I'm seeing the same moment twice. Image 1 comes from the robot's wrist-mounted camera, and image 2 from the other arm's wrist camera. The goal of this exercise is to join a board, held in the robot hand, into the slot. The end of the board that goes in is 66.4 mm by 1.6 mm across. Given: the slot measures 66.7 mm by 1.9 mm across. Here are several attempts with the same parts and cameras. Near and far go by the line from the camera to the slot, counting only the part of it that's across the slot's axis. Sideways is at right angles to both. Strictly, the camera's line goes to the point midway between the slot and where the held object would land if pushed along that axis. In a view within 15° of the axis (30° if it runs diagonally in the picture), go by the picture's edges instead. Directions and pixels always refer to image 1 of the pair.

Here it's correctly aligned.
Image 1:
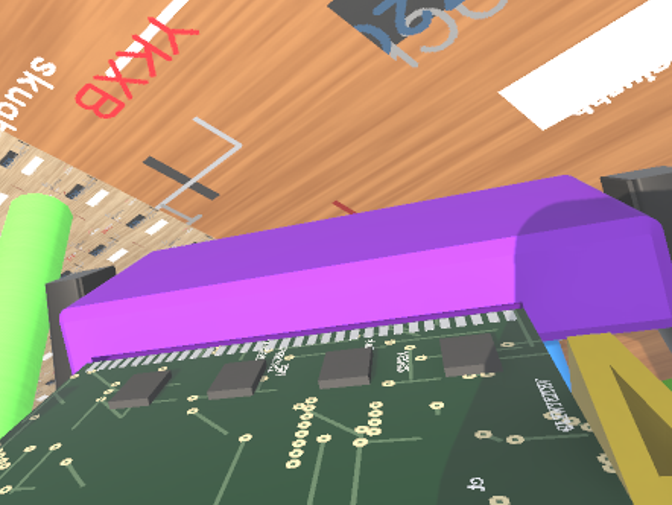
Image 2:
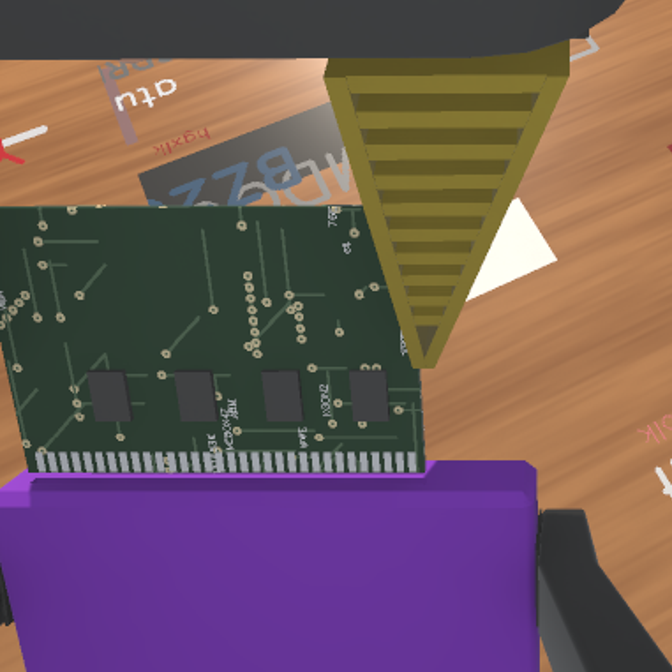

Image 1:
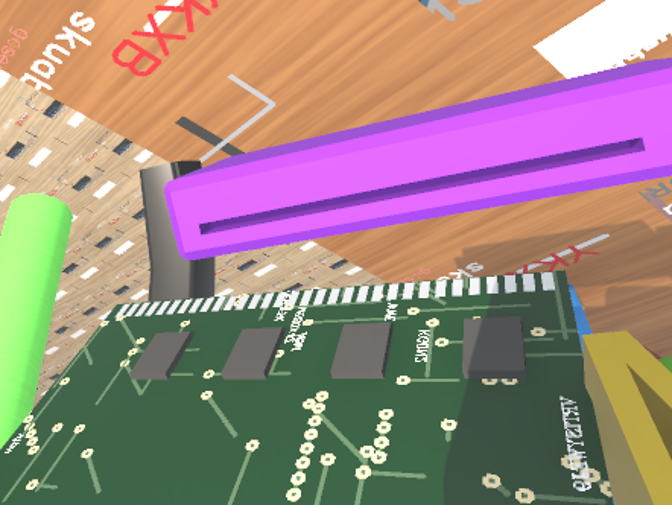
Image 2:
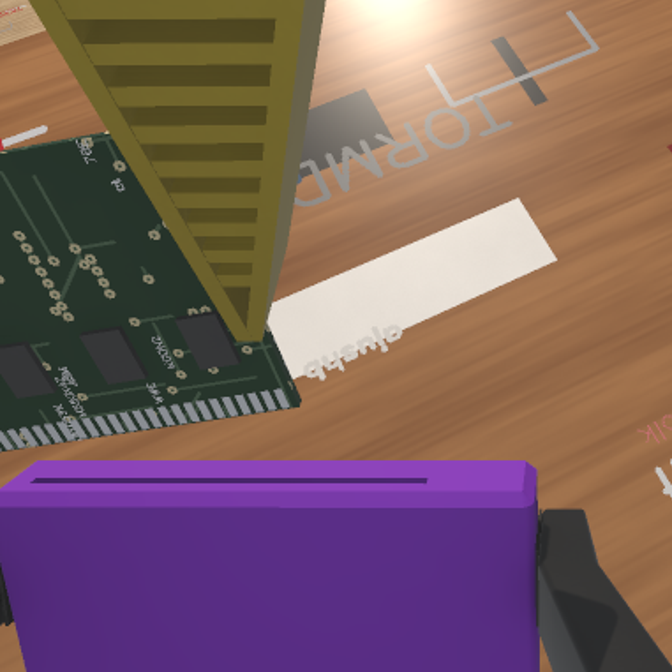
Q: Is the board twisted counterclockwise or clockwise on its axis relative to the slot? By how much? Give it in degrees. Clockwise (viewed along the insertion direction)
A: 0 degrees

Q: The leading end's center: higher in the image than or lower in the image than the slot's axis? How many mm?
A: lower, 13.6 mm
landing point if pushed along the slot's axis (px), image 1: [315, 269]

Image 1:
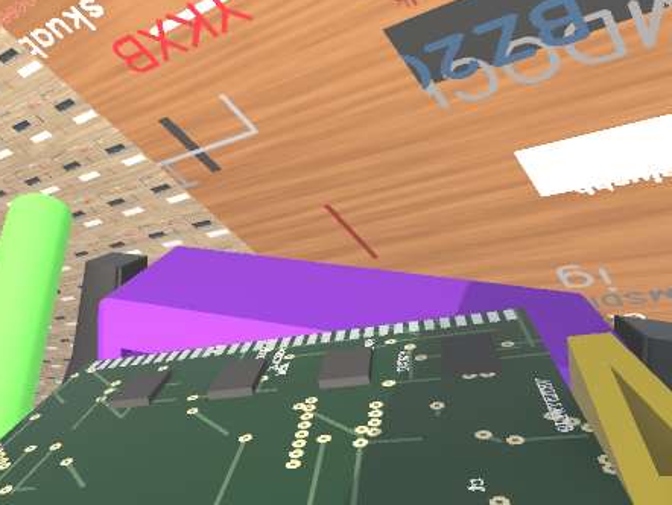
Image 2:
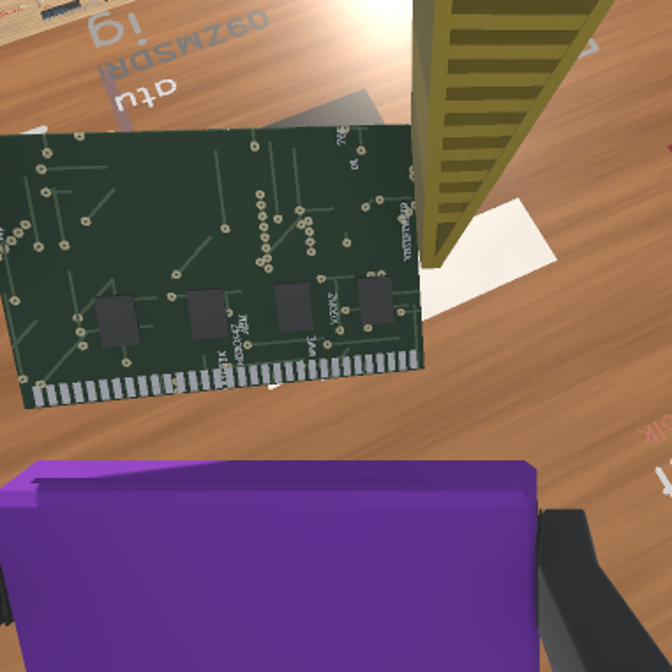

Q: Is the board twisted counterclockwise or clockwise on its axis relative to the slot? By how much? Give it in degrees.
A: counterclockwise, 16 degrees

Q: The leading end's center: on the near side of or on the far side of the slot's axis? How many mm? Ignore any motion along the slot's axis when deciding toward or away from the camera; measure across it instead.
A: near side, 11.0 mm
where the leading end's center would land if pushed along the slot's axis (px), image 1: [294, 314]

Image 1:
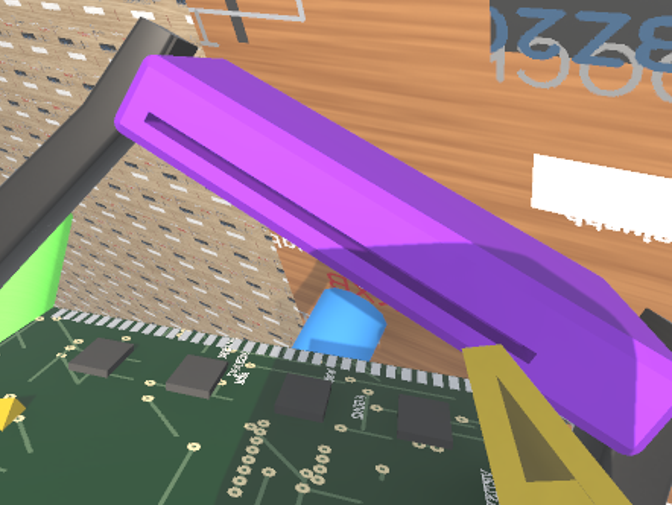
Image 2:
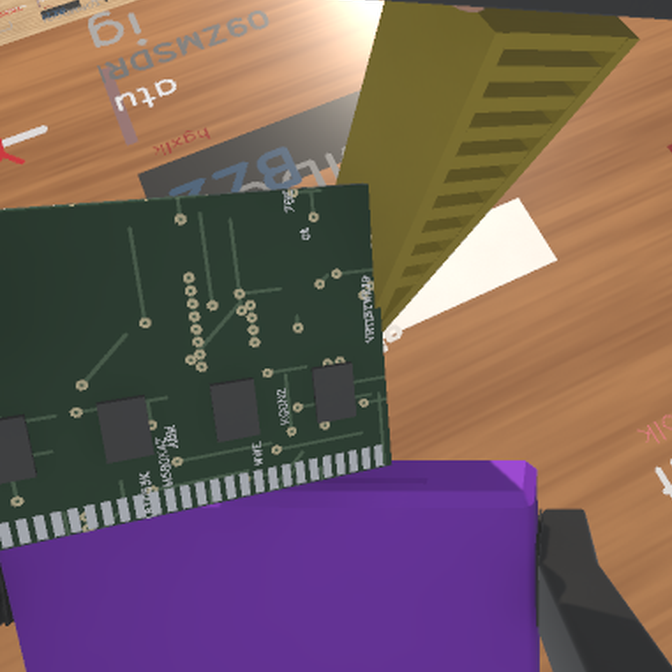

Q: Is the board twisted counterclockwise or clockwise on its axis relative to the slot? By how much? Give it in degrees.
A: counterclockwise, 28 degrees

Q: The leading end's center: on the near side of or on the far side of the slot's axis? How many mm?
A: far side, 20.5 mm
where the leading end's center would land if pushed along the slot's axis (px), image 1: [253, 329]

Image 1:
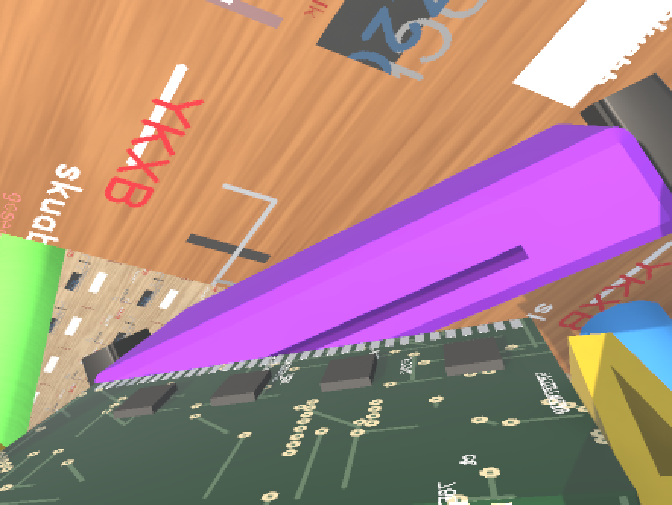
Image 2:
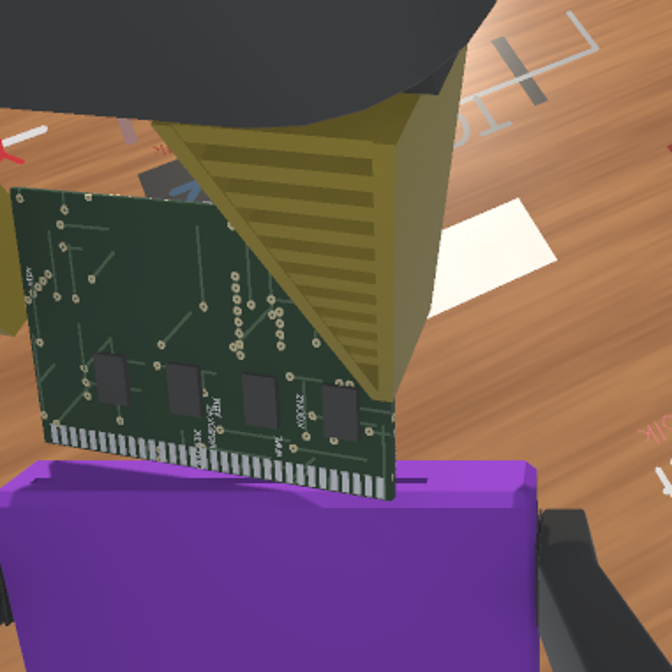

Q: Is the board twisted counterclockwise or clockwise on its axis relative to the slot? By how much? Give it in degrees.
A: clockwise, 14 degrees

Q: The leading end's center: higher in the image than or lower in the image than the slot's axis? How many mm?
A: lower, 1.4 mm
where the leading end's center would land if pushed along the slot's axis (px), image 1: [291, 354]

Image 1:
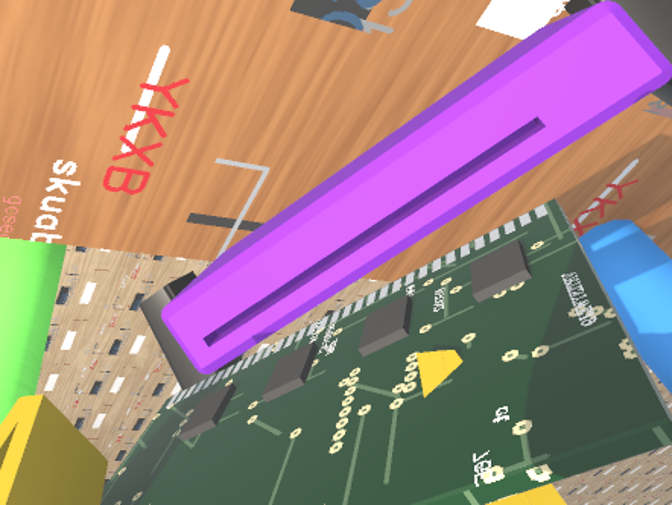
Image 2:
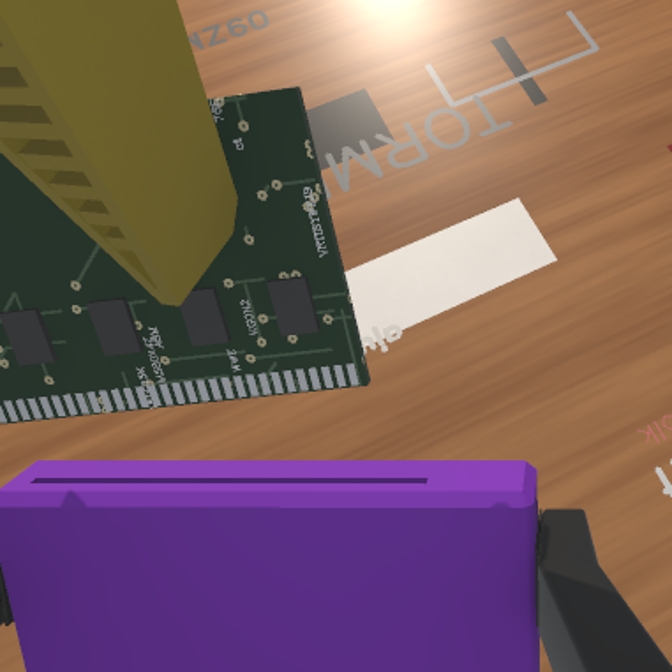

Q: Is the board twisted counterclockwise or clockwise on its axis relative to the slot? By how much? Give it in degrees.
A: clockwise, 2 degrees

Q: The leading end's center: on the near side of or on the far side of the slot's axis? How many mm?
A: far side, 7.8 mm
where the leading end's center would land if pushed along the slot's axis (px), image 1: [343, 285]
